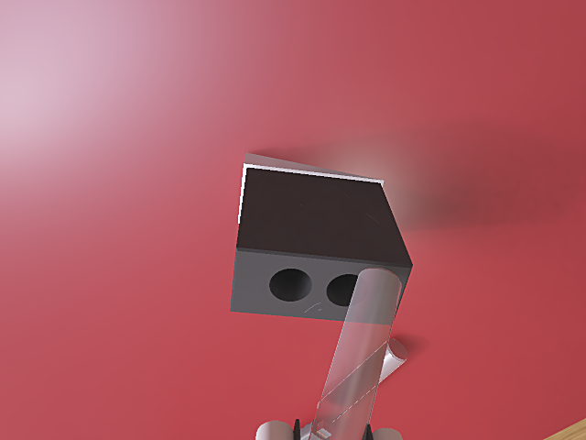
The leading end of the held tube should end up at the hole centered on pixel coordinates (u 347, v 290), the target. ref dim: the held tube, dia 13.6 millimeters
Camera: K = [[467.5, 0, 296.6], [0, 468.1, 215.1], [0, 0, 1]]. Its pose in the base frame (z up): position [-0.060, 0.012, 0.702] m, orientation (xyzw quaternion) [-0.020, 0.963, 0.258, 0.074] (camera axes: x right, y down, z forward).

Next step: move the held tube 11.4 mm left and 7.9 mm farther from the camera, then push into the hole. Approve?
Not yet. Swing the held tube's rear end 25 deg right and 14 deg closer to the camera, pivoting on its tip. Then make that move, and push it straight in.
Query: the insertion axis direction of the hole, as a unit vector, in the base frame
[0.19, -0.03, -0.98]
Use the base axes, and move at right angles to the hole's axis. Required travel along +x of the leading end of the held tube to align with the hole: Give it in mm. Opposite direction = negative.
9.0
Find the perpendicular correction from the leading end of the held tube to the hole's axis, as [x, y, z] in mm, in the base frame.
[9.0, 10.5, 1.4]
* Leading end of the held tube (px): (380, 278)
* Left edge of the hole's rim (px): (326, 295)
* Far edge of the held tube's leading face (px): (384, 290)
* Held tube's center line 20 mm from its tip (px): (365, 335)
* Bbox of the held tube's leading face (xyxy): [361, 267, 399, 290]
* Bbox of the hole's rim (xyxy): [326, 274, 368, 306]
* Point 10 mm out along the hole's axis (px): (351, 311)
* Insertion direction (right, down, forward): [-0.03, -0.52, 0.85]
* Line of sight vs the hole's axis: 41 deg
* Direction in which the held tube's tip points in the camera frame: [0.33, -0.74, 0.59]
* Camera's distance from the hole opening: 16.2 cm
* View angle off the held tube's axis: 57 deg
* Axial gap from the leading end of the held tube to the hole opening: 6.9 mm
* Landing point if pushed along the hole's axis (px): (376, 265)
